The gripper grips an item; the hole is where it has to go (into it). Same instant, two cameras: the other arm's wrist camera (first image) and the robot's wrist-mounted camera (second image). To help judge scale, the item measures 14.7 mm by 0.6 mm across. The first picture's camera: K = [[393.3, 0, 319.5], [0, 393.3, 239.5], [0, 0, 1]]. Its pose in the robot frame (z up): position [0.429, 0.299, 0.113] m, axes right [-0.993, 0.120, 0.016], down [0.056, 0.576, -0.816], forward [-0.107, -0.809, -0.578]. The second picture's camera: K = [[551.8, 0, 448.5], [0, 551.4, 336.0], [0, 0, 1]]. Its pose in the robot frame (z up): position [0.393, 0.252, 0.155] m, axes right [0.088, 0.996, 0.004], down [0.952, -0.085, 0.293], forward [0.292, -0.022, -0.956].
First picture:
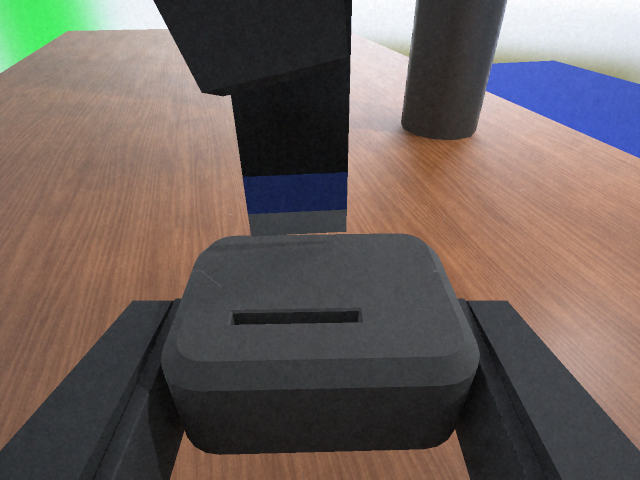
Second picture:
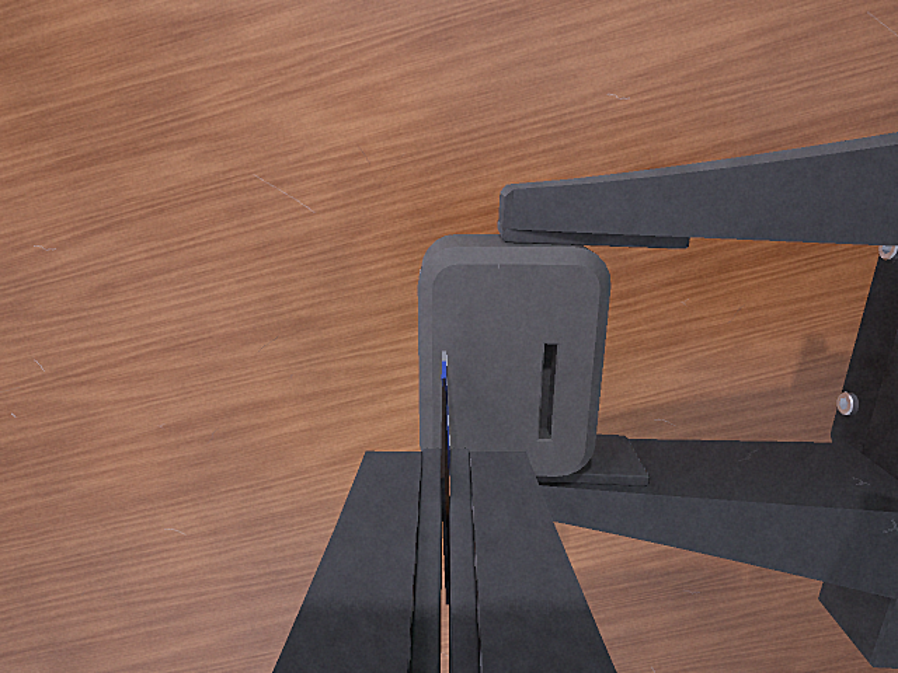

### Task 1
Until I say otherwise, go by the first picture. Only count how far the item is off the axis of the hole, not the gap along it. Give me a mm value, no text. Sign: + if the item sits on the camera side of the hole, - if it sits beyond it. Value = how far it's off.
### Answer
-16

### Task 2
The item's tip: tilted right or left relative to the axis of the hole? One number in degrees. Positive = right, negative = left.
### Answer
+1

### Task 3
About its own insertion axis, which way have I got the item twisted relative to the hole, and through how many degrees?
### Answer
Counterclockwise, through 2 degrees.

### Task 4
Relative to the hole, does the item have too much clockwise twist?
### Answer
No.
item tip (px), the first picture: (298, 233)
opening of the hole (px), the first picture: (295, 316)
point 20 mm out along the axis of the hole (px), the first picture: (288, 167)
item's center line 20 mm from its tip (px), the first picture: (291, 101)
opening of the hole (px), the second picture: (548, 393)
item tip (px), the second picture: (445, 396)
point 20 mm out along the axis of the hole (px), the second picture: (577, 461)
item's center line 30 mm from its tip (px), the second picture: (445, 525)
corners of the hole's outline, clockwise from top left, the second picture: (544, 344), (557, 344), (551, 439), (538, 439)
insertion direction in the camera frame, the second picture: [0.00, -0.31, 0.95]
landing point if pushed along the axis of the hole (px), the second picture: (445, 391)
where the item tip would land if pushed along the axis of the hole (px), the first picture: (299, 242)
